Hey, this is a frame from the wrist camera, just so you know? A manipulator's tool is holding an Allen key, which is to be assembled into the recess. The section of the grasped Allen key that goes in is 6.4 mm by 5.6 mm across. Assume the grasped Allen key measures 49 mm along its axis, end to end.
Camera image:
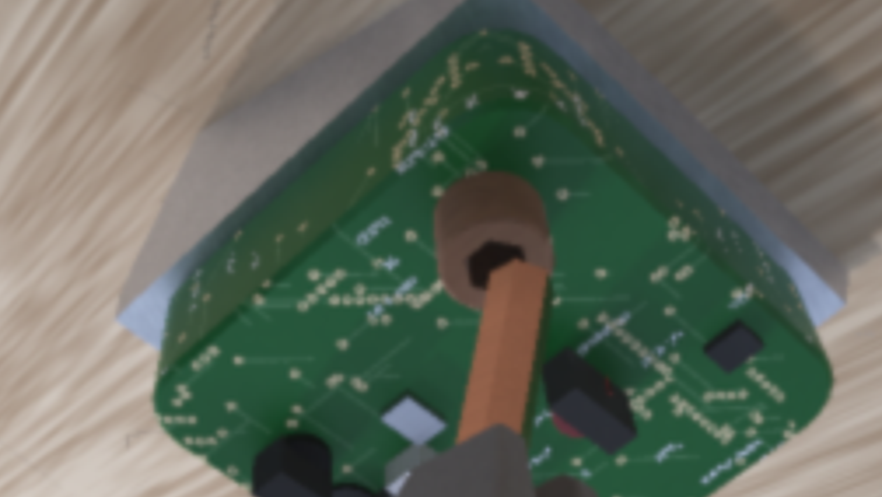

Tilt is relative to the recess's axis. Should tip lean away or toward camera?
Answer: away

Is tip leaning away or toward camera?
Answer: toward

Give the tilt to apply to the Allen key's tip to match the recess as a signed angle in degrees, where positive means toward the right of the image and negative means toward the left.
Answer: -14.9°

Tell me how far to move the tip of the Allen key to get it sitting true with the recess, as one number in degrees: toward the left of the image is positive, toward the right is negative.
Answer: 14.9°

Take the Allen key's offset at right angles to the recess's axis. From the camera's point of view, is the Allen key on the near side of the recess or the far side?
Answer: The near side.

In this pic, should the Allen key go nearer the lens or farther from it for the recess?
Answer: Farther

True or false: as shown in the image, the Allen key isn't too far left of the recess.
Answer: True

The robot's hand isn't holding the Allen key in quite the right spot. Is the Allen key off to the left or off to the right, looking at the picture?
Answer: It's off to the right.
